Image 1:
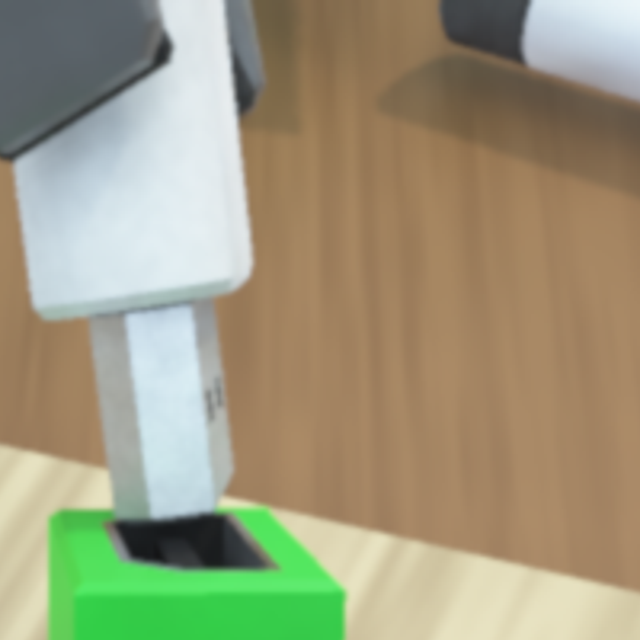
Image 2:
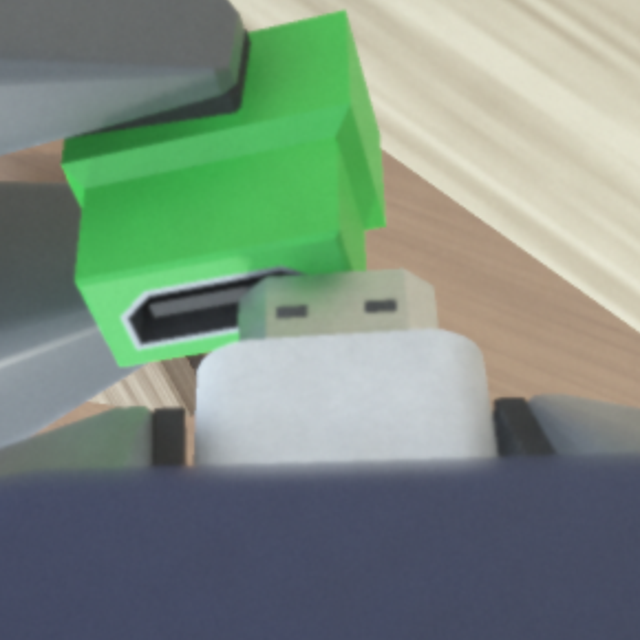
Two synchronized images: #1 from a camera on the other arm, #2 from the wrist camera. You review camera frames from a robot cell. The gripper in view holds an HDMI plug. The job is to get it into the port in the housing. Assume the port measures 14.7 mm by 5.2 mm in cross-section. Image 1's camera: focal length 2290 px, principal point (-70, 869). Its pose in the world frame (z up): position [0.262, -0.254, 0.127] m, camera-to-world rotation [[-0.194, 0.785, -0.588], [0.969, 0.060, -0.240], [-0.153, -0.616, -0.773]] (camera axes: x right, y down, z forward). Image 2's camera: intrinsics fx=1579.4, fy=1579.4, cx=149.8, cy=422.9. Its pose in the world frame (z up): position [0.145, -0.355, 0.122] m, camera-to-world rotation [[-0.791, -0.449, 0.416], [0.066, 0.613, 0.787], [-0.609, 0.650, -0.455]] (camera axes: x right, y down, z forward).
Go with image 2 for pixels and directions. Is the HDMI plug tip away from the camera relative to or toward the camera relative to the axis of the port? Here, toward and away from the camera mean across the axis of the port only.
Toward

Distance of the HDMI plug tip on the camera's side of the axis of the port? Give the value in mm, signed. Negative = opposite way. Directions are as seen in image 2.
1.5

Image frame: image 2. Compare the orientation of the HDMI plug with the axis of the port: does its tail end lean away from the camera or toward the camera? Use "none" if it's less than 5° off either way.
Toward

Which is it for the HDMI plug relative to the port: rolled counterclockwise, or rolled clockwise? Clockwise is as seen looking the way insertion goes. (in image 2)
Clockwise
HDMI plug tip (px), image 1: (175, 501)
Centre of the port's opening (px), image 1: (183, 540)
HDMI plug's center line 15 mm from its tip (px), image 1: (132, 157)
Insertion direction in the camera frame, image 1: [0.01, 0.96, 0.29]
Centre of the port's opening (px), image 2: (223, 305)
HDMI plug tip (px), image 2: (335, 295)
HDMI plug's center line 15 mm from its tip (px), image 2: (342, 439)
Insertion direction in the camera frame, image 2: [0.04, -0.79, 0.61]
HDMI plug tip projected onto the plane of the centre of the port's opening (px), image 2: (335, 290)
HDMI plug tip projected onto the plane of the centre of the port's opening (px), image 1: (175, 511)

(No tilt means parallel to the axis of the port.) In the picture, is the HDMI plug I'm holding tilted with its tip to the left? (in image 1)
No

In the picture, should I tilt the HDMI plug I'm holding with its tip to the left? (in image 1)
Yes
